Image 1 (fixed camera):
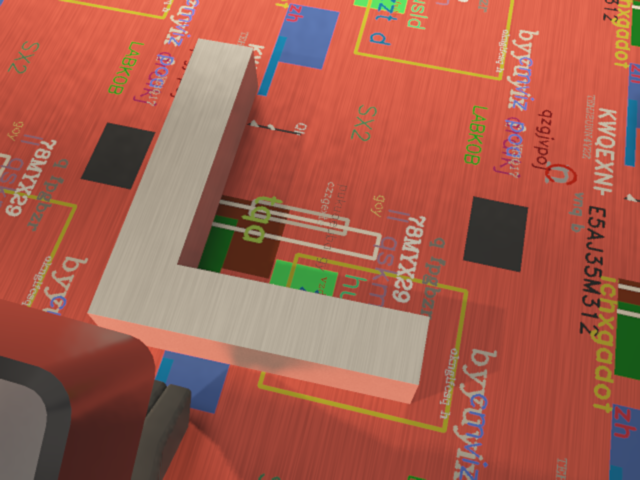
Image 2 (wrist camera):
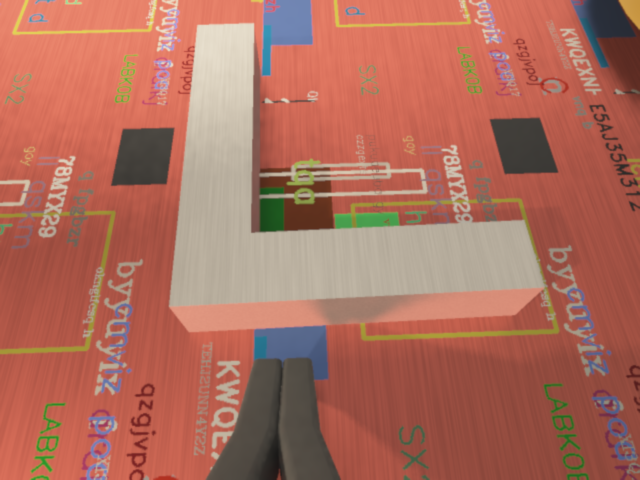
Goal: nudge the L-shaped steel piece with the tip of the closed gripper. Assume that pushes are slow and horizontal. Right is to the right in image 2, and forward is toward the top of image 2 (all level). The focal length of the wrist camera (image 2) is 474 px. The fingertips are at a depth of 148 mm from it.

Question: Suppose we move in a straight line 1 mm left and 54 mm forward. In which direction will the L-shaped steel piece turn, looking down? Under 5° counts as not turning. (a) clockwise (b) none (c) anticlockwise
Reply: b
